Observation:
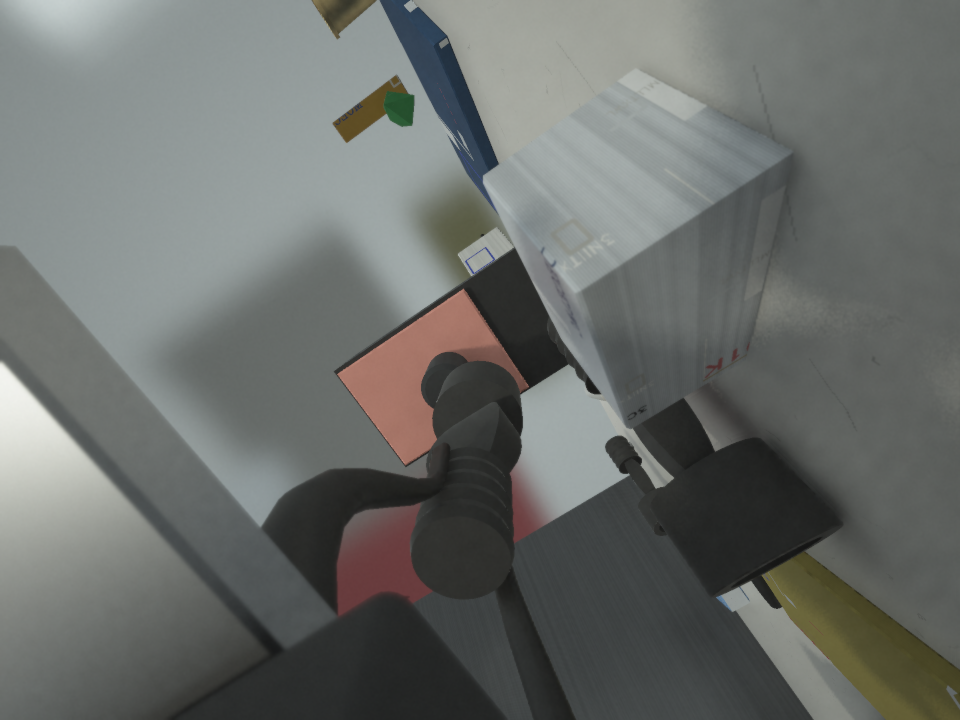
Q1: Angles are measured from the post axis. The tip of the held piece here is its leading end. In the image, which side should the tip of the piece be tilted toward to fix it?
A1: Left
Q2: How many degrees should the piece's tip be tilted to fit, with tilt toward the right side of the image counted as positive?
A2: -3.1°
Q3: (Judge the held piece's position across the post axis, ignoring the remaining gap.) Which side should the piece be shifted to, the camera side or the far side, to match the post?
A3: The camera side, 2.2 mm.
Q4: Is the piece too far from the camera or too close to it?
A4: Too far from the camera, by 2.2 mm.
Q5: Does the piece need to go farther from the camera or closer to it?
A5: Closer to the camera, by 2.2 mm.
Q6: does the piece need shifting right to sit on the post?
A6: no
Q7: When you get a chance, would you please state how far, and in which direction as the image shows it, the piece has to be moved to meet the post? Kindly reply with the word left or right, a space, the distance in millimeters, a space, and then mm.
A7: left 14.3 mm
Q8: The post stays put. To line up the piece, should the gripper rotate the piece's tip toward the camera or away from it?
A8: Rotate the tip 5.3° away from the camera.
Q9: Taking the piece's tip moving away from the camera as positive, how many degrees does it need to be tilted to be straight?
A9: 5.3°
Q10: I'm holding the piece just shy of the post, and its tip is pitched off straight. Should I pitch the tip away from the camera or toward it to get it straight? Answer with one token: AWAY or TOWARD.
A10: AWAY
